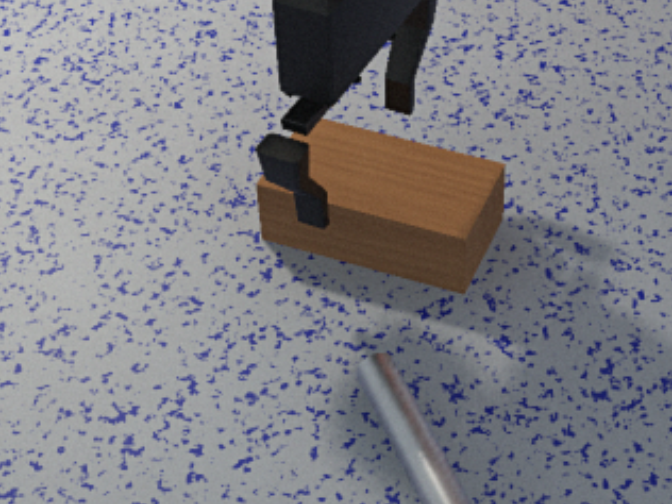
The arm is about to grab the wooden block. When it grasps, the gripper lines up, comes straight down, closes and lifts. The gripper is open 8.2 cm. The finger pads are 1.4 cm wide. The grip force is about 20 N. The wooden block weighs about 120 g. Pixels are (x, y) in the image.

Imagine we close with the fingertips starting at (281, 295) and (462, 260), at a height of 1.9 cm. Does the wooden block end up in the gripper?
No.
